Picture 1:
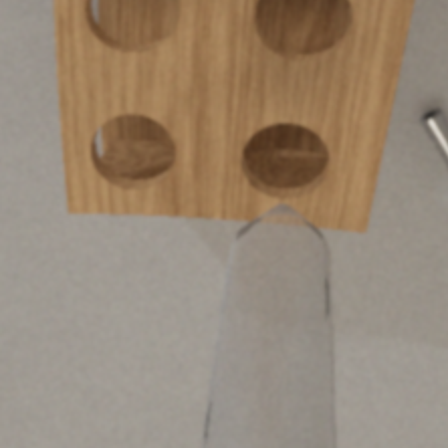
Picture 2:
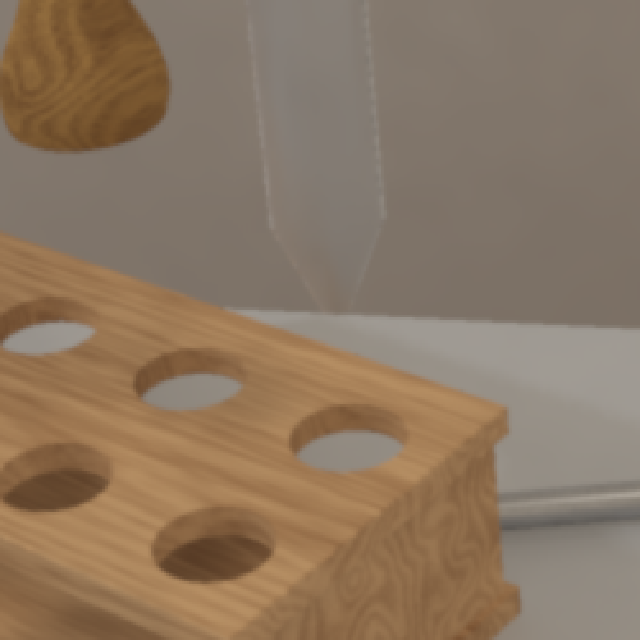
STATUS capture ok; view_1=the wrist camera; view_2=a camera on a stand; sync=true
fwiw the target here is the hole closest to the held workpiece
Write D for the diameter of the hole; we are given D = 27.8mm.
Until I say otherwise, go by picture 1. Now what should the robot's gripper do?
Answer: It's lined up and straight, so guide it straight in.
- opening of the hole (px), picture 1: (285,162)
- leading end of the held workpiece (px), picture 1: (282,213)
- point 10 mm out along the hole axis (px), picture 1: (284,175)
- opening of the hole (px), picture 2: (348,437)
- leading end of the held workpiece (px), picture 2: (336,308)
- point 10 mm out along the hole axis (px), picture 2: (345,400)
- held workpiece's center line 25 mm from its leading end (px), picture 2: (326,211)
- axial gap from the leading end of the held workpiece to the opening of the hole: 35 mm
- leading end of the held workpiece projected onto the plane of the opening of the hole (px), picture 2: (348,436)
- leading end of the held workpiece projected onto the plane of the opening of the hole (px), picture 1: (286,161)
